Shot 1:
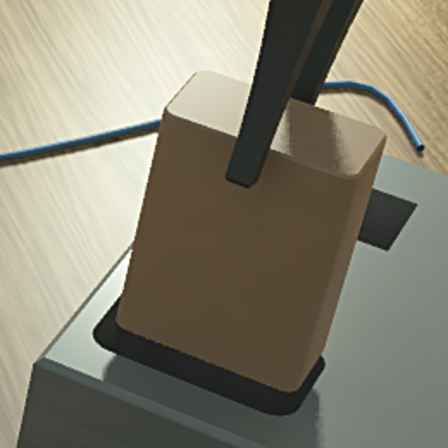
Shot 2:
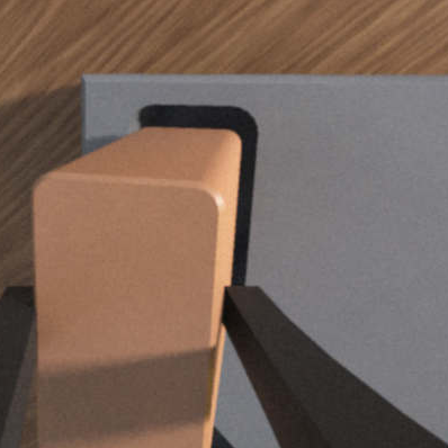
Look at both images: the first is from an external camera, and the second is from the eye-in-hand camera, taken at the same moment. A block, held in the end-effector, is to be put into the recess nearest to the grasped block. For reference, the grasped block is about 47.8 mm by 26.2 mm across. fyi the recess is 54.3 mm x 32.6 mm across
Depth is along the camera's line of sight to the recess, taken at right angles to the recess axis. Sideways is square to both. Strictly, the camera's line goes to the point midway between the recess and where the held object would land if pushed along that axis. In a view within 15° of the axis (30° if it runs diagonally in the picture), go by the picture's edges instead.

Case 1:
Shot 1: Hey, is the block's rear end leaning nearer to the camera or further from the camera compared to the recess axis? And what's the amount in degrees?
0°
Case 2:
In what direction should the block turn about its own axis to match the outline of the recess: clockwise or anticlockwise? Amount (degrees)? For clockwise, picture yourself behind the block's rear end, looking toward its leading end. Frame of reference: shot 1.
0°
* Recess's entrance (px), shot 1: (208,348)
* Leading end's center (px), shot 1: (219,335)
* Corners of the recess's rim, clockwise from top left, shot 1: (133,278), (332,355), (289,423), (83,341)
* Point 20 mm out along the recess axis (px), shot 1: (224,285)
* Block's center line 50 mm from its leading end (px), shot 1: (262,169)
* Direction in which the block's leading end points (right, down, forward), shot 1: [-0.06, 0.80, 0.59]
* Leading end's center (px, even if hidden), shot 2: (182,221)
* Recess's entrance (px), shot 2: (187,209)
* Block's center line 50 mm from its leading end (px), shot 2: (139,304)
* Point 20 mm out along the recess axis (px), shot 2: (175,231)
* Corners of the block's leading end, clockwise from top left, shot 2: (137,129), (239,132), (225,311), (132,298)
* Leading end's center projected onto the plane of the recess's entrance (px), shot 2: (185,216)
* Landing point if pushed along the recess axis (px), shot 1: (215,351)
